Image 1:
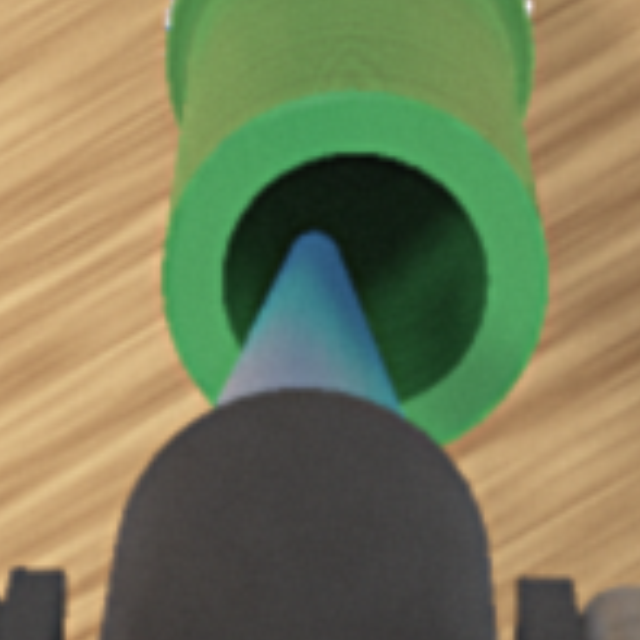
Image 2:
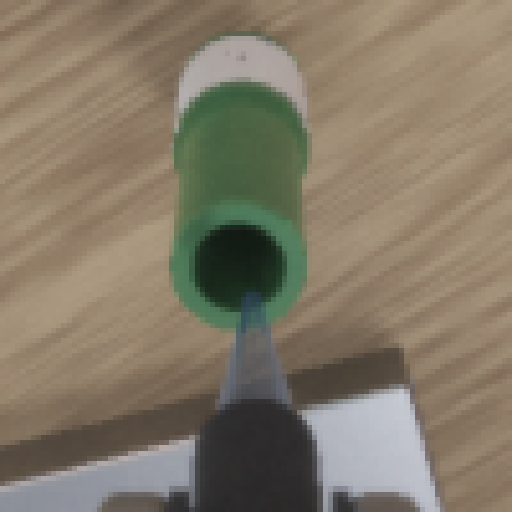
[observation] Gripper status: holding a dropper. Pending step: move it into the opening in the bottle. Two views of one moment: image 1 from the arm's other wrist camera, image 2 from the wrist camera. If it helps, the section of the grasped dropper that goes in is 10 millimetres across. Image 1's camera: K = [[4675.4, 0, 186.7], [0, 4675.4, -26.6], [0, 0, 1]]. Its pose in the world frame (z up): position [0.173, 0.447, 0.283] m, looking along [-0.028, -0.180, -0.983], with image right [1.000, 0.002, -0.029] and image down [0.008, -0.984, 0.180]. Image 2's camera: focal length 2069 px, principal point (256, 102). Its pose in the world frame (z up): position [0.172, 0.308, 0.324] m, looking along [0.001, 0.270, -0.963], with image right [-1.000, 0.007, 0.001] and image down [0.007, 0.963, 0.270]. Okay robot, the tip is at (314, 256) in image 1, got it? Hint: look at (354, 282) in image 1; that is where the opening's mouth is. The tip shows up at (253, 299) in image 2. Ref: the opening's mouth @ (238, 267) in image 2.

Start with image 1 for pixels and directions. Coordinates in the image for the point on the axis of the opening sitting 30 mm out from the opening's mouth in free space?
(359, 477)

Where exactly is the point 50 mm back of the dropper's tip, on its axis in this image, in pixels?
(299, 626)

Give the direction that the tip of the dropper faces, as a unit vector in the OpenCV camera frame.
[0.04, -0.18, 0.98]

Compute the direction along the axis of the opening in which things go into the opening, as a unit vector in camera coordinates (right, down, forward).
[0.03, -0.18, 0.98]

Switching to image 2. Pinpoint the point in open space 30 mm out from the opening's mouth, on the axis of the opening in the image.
(236, 362)

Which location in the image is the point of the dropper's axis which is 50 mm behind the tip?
(256, 482)

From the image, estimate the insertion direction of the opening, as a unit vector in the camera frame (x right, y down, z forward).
[0.00, -0.27, 0.96]

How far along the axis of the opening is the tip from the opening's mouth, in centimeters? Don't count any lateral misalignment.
0.47 cm

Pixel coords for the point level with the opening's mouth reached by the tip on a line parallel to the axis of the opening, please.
(253, 285)

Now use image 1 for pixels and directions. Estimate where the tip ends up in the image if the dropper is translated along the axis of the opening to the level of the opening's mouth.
(314, 230)

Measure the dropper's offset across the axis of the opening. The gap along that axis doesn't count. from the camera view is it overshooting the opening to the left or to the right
to the left

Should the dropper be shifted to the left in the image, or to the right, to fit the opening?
It should be shifted to the right.

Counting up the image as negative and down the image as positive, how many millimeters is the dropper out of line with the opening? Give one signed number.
-2.3 mm

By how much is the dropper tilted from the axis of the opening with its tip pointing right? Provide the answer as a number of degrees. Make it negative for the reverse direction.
0

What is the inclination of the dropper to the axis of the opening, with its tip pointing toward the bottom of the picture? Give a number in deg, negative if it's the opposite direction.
0

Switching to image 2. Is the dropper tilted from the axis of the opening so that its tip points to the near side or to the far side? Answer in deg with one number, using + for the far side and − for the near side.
0
